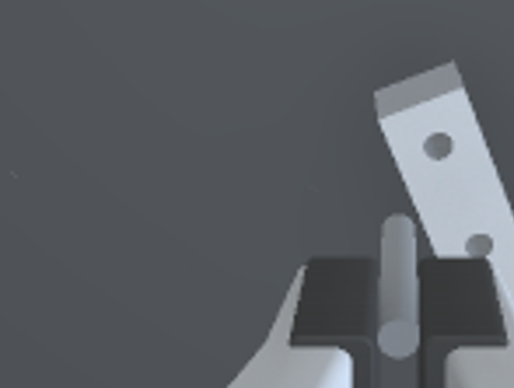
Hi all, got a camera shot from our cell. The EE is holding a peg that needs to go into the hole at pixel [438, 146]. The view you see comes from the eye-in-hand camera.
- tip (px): (398, 229)
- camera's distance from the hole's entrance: 22.3 cm
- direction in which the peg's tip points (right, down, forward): [0.00, -0.22, 0.98]
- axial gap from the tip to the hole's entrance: 32.4 mm
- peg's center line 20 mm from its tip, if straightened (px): (407, 290)
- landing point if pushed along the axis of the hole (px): (386, 151)
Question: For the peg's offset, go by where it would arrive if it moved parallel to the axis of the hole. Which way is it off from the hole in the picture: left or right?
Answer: Left
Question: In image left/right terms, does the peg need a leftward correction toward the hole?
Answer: No
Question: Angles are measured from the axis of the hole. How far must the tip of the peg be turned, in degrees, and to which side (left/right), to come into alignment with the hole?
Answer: 2.2 degrees, left
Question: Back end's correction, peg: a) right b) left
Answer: a
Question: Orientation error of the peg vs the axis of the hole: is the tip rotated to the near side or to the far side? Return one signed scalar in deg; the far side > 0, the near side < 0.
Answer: 11.0
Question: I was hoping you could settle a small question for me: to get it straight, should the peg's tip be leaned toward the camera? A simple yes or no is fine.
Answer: Yes
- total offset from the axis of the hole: 10.6 mm
